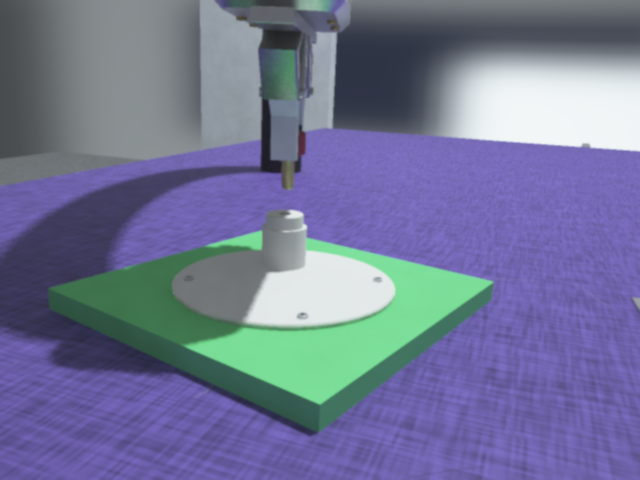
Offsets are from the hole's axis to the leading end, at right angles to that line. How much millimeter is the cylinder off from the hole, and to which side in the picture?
1.2 mm to the right

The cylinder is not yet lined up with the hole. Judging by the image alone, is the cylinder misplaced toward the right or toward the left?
Toward the right

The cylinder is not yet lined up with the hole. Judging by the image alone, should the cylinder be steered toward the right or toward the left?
Toward the left
